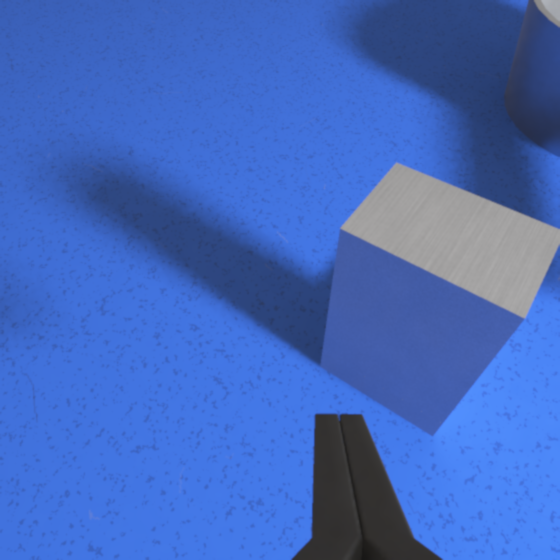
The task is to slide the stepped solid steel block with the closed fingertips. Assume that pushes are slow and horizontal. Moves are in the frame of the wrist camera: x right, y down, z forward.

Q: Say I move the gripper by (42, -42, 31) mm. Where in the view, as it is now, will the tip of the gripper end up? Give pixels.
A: (487, 234)

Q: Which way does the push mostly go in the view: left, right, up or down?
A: up

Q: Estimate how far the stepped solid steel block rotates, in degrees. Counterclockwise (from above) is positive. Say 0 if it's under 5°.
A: 25

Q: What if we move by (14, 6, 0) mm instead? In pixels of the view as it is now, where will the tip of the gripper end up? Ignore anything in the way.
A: (409, 472)

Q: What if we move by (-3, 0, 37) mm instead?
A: (310, 391)

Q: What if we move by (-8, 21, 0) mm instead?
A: (296, 550)

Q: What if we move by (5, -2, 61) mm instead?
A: (329, 367)

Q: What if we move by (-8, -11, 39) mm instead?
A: (289, 349)
